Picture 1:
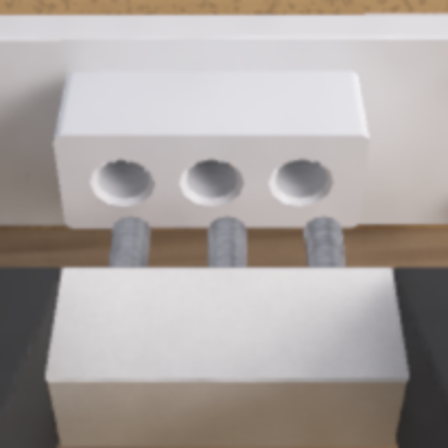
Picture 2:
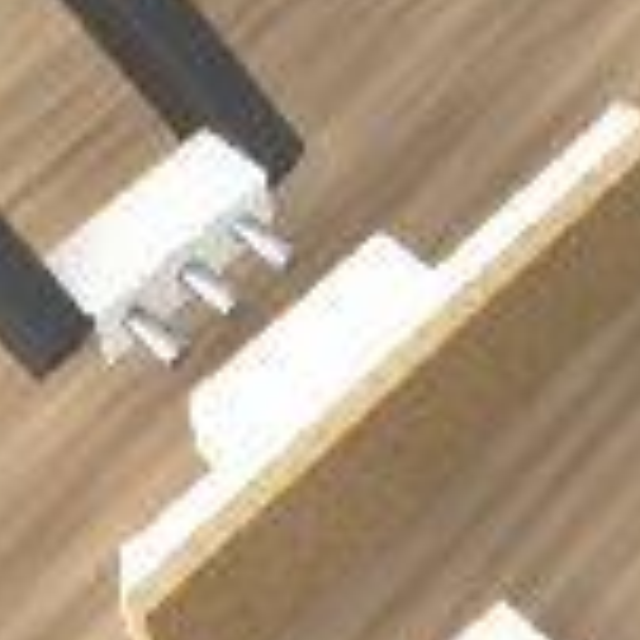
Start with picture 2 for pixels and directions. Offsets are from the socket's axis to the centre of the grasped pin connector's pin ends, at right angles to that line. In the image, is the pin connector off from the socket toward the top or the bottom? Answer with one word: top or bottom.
bottom
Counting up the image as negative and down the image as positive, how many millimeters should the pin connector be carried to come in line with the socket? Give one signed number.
-1.3 mm
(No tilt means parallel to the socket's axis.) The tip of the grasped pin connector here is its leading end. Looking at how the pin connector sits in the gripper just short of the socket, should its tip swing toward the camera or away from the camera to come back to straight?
Its tip should swing 2° away from the camera.
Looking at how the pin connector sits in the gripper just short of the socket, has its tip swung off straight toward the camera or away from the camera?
Its tip has swung 2° toward the camera.
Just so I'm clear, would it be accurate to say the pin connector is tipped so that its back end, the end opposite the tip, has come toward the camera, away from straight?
No
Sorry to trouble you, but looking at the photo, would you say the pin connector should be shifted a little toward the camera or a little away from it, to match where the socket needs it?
away
